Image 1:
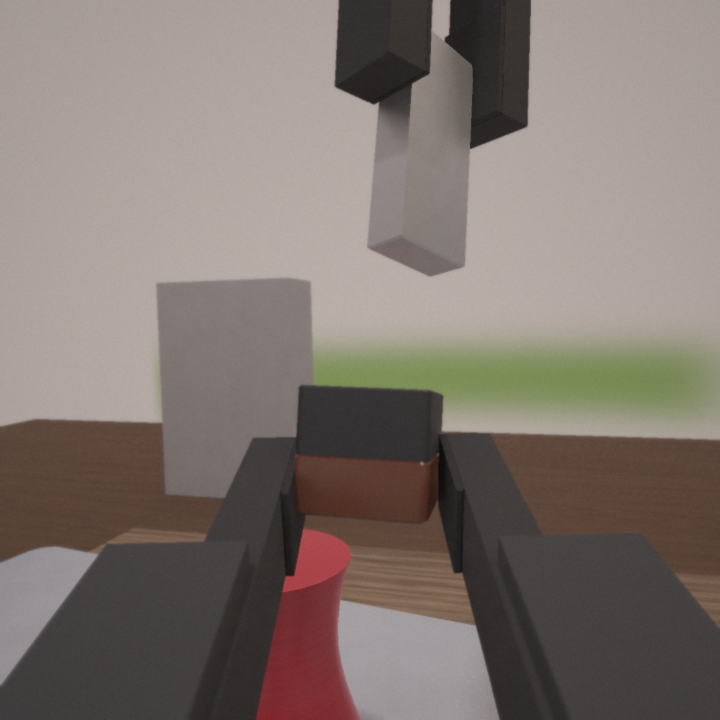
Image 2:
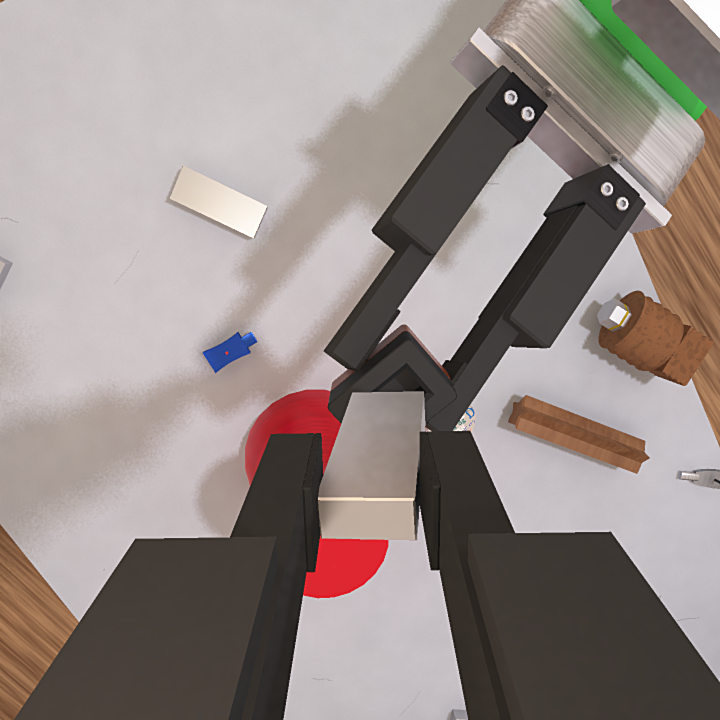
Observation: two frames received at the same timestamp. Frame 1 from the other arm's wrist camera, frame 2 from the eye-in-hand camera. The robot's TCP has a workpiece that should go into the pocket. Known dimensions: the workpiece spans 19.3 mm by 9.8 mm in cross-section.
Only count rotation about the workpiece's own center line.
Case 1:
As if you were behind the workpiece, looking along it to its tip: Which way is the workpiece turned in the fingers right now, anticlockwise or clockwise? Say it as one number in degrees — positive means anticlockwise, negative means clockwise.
3
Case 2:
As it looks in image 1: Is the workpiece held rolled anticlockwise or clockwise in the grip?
clockwise
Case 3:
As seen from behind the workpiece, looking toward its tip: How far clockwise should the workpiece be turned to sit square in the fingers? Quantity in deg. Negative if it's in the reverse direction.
3
